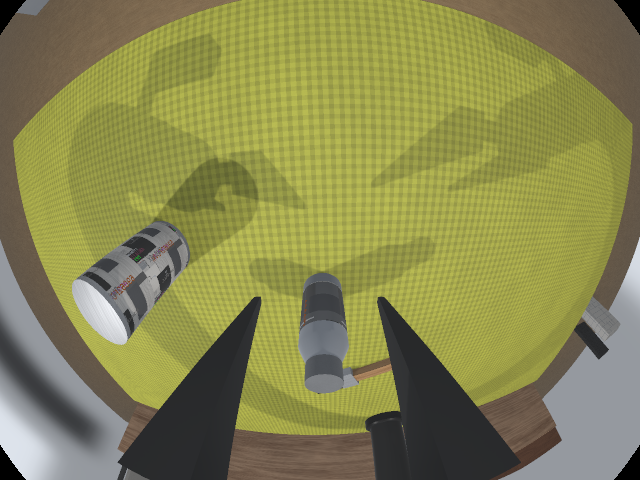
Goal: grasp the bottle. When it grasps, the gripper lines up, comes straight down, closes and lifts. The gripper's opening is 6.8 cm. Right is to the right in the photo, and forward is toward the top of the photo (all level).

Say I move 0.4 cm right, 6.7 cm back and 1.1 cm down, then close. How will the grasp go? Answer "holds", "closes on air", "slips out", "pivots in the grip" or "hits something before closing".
holds

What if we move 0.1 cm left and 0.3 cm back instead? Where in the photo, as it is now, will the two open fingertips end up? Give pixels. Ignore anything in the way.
[260, 302] and [375, 302]

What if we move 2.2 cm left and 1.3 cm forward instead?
[221, 280] and [340, 282]

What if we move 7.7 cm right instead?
[391, 298] and [481, 290]

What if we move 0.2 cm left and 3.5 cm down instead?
[269, 268] and [365, 268]
